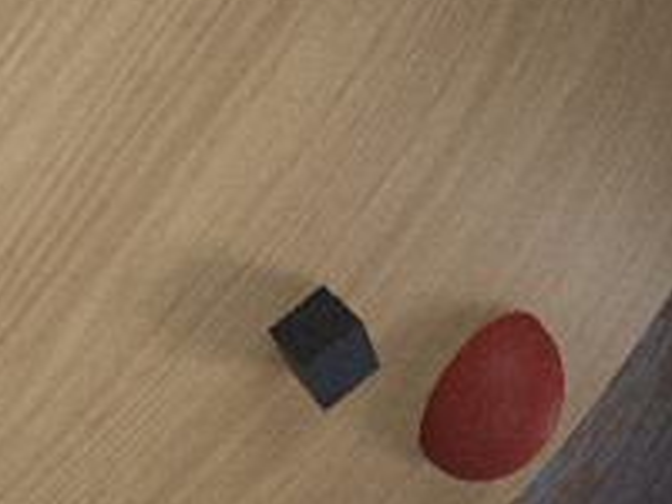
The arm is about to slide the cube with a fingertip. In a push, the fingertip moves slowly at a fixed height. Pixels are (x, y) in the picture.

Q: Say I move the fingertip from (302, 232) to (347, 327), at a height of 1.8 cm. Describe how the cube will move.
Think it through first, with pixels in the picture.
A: In the picture, it goes mostly down.
The center of mass is at (325, 348). Projected to the push's height, it's at (334, 358).
The push's line passes right of the center of mass.
Pushing down, right of the center of mass, turns it clockwise.
Answer: It slides, and turns clockwise by about 35° (seen from above).
